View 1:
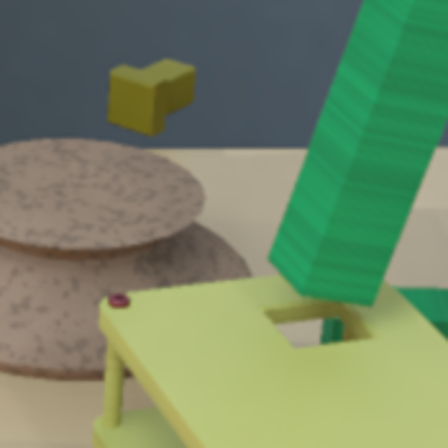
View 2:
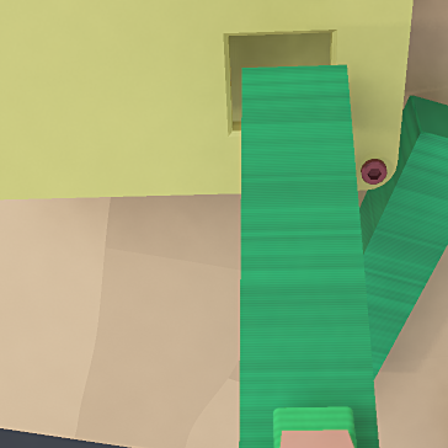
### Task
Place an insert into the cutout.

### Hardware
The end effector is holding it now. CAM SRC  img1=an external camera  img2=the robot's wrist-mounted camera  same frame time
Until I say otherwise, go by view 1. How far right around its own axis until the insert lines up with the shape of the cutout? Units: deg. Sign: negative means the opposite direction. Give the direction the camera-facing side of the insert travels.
0

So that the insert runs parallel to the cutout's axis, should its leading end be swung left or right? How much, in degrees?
right, 14°

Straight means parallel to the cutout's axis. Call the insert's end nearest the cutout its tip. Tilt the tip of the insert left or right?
Right

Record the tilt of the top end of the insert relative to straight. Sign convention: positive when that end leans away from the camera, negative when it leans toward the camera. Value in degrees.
7°

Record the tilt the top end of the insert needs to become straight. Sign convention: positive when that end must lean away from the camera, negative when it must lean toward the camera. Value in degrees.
-7°

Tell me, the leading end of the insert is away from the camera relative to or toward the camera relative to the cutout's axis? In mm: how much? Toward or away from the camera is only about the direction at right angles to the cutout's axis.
away, 2.4 mm

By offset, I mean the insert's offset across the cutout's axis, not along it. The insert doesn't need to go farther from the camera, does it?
No, it doesn't.
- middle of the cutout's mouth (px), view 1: (318, 321)
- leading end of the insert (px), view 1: (318, 284)
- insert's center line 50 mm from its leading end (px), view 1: (388, 104)
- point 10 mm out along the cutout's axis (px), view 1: (322, 286)
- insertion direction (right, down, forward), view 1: [0.00, 0.87, 0.50]
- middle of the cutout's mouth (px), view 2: (280, 85)
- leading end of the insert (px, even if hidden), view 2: (293, 105)
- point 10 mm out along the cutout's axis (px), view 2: (281, 106)
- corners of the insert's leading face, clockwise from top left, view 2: (244, 68), (344, 65), (338, 139), (247, 141)
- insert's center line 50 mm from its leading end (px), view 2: (300, 293)
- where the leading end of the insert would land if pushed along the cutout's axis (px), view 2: (292, 85)
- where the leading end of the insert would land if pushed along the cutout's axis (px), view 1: (315, 316)

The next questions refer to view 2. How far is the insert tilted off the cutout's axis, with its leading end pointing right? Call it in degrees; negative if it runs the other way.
1

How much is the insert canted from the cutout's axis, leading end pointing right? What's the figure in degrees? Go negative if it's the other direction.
1
